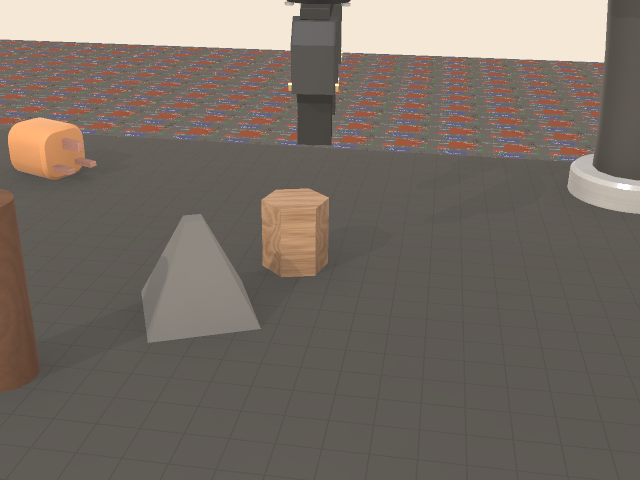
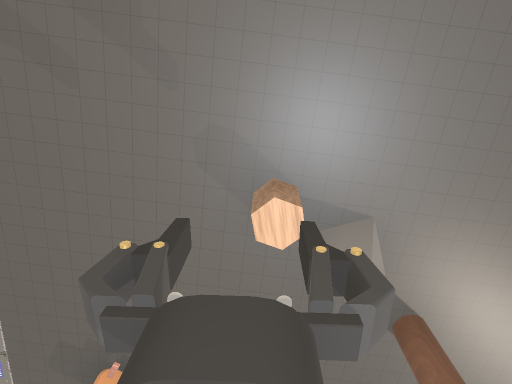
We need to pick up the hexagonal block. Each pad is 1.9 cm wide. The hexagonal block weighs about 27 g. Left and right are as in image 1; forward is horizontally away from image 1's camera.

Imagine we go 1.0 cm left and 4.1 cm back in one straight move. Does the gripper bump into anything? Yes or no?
No
